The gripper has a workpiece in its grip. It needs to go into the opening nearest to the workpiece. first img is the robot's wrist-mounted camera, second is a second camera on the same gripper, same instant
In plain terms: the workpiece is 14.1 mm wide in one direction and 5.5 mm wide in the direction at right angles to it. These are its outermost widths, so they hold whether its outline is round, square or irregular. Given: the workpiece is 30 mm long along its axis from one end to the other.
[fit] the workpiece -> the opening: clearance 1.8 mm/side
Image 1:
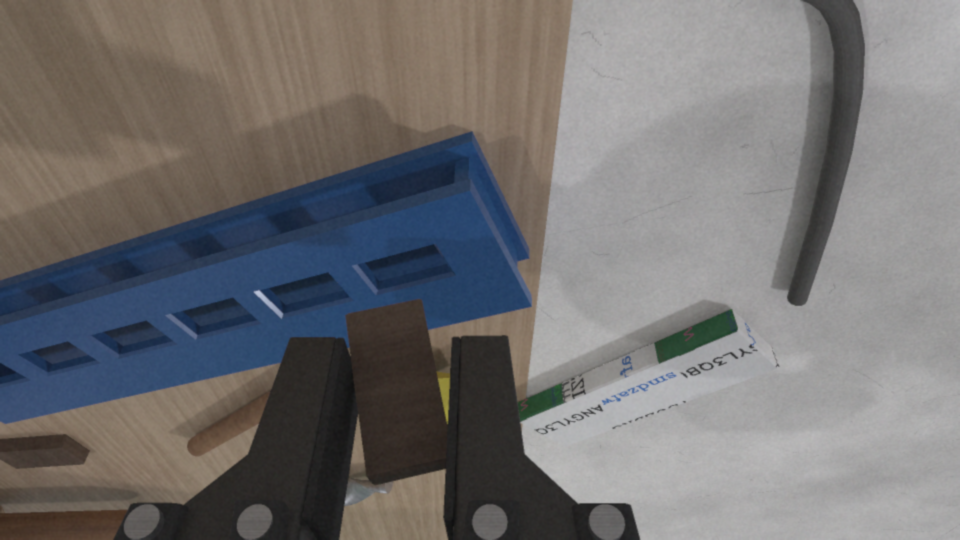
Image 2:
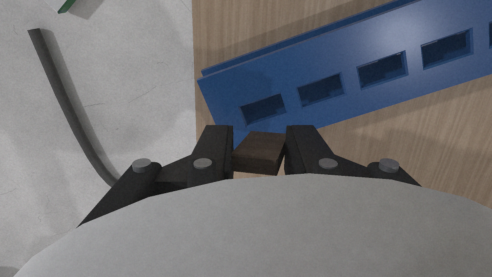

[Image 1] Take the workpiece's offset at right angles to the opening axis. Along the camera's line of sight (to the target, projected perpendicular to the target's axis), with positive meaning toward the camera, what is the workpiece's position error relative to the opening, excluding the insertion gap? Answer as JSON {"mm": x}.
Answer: {"mm": 5.3}

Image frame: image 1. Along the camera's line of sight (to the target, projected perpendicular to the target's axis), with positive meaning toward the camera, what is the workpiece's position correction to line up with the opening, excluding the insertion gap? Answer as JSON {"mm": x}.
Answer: {"mm": -5.3}

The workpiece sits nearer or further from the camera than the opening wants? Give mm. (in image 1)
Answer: Nearer, 5.3 mm.

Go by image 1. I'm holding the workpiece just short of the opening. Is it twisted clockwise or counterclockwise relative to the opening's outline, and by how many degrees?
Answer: Clockwise, 19.6 degrees.

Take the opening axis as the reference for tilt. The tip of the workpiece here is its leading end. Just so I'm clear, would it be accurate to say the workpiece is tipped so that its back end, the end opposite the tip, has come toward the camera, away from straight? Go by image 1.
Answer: No

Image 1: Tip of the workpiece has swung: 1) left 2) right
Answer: 1

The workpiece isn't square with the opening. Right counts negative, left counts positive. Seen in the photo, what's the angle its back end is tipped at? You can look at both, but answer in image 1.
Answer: -15.3°

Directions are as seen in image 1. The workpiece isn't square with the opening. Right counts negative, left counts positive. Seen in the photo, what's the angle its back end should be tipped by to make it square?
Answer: 15.3°

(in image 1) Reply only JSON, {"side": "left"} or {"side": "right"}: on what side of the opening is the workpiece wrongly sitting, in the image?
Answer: {"side": "left"}

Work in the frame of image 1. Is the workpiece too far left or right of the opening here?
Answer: left

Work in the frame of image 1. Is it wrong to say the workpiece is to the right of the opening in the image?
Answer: Yes
